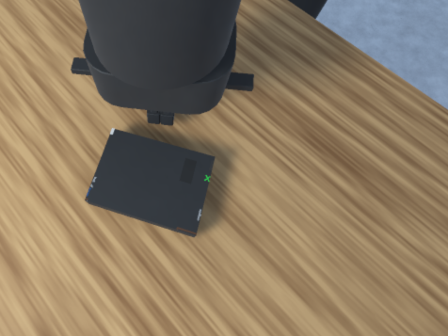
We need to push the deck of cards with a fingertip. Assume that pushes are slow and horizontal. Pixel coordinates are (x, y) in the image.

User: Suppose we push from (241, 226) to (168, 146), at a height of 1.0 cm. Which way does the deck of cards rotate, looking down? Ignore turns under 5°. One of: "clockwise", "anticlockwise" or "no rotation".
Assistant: anticlockwise
